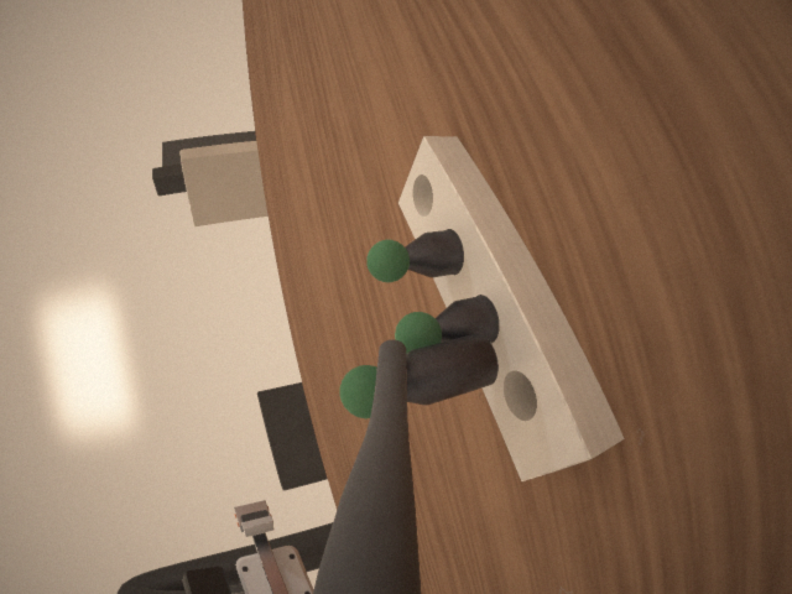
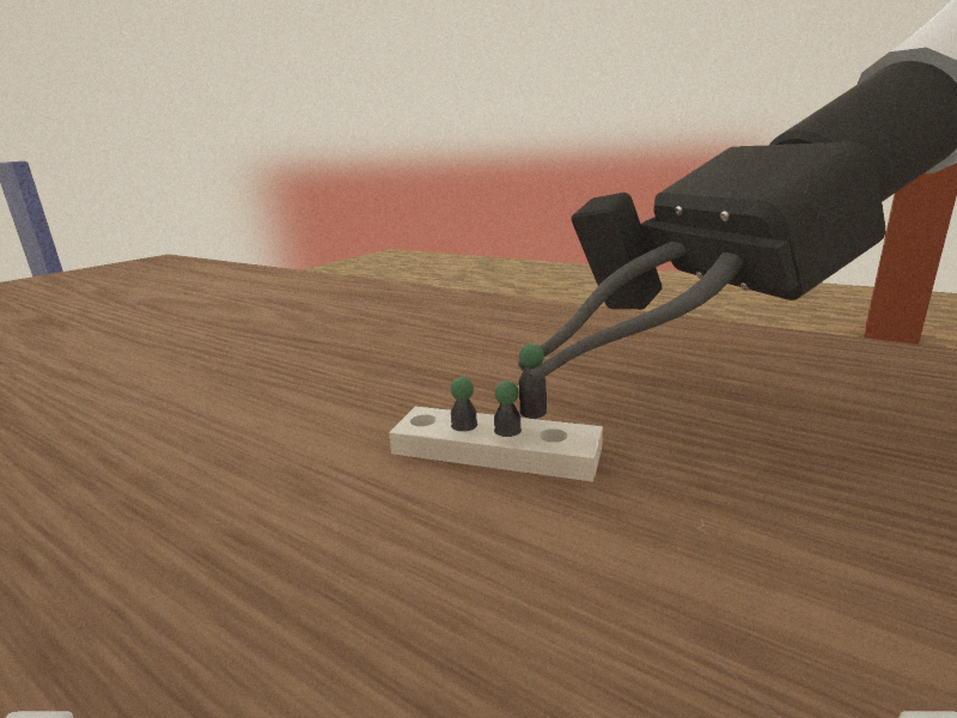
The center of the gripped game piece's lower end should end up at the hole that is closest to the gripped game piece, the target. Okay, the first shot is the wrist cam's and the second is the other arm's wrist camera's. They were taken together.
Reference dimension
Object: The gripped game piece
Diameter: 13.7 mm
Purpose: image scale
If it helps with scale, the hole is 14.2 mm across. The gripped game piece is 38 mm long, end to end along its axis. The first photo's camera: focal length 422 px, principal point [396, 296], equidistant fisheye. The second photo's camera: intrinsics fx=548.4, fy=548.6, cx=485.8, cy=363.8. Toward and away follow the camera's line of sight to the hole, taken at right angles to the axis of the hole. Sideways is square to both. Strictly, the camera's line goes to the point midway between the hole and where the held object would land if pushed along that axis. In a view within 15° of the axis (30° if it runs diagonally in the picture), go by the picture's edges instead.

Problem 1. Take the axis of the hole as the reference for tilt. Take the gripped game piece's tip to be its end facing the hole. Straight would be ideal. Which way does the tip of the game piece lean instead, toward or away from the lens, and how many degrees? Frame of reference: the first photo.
Toward the lens, 2°
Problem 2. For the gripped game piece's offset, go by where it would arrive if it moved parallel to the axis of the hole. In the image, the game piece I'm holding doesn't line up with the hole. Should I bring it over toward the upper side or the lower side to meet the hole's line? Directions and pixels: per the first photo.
lower
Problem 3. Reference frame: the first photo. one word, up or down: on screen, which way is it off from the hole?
up
